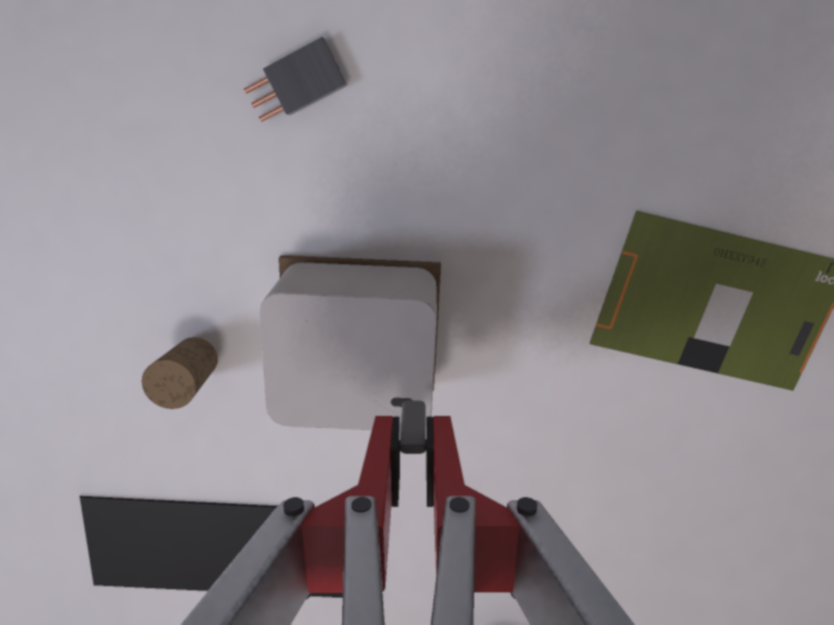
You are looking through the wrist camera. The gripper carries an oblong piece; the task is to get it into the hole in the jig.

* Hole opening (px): [402, 402]
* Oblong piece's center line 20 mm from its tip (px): [413, 440]
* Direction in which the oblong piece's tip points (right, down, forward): [0.00, -0.37, 0.93]
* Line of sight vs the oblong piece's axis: 31.5°
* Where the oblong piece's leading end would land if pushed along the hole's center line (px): [414, 391]
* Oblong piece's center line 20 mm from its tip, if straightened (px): [411, 440]

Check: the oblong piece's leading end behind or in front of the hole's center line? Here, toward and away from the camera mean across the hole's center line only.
In front

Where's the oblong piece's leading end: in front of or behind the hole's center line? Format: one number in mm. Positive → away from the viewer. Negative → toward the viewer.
-5

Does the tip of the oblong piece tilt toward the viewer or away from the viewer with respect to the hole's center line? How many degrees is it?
0.0°

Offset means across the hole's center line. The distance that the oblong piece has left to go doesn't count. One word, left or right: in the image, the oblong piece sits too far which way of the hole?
right
